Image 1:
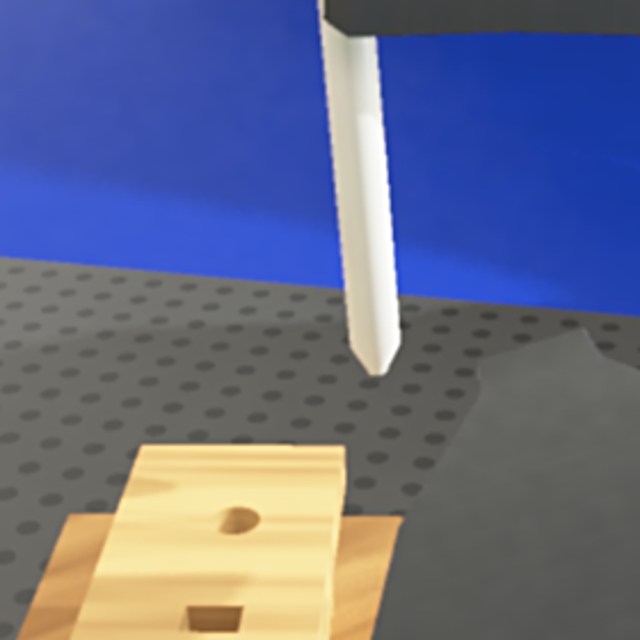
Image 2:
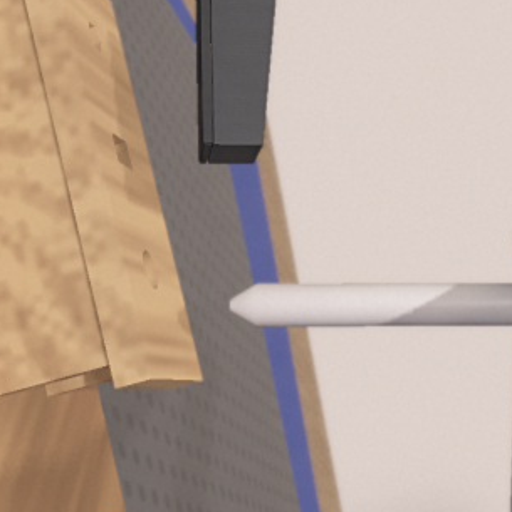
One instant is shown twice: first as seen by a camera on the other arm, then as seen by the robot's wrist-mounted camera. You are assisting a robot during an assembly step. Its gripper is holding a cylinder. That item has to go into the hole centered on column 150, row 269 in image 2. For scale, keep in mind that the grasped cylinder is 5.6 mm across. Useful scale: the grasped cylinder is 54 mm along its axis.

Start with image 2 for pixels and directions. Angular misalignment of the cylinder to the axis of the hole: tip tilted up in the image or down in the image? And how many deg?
15° up

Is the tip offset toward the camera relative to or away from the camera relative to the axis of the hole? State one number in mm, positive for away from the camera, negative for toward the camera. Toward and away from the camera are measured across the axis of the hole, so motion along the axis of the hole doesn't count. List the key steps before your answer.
Image 2: tip at [231, 305], hole at [150, 269]
Image 1: tip at [377, 373], hole at [235, 520]
Let g be the gap along the axis, d the offset away from image 2's camera, and s the offset downward in image 2
s ≈ 7.6 mm
In image 2 it looks 8.4 mm out along the axis: 0.96 g + 0.26 d - 0.01 s = 8.4
In image 1 it looks 18.1 mm across the axis (right is positive): -1.0 d + 0.03 s = 18.1
Solving: g = 13.7 mm, d = -17.9 mm
Final answer: -17.9

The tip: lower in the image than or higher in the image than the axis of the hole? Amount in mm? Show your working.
Tip at [231, 305], hole at [150, 269]
Gap along the axis ≈ 13.7 mm
Pushed straight in, it lands at [130, 333]
Its miss has a component of 55.5 px down in the image
Scale that way ≈ 7.29 px/mm
Offset = 55.5 / 7.29 = 7.6 mm
Final answer: 7.6 mm lower

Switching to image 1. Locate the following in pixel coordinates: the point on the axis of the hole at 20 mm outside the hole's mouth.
[218, 367]

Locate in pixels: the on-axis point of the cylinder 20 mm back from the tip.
[362, 195]

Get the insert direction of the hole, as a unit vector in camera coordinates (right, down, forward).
[0.02, 0.80, 0.60]

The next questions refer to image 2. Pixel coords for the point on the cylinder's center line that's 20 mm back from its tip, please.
[387, 304]

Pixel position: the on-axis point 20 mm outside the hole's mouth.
[282, 233]

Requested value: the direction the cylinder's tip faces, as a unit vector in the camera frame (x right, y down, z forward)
[-1.00, 0.00, 0.02]

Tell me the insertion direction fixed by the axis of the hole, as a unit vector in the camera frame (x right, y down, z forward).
[-0.96, 0.26, 0.06]

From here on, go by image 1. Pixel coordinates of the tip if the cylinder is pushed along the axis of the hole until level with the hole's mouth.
[380, 472]

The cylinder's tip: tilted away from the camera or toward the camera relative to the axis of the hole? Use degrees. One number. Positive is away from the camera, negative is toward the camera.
-15

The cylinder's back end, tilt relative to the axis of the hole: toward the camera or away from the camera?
away
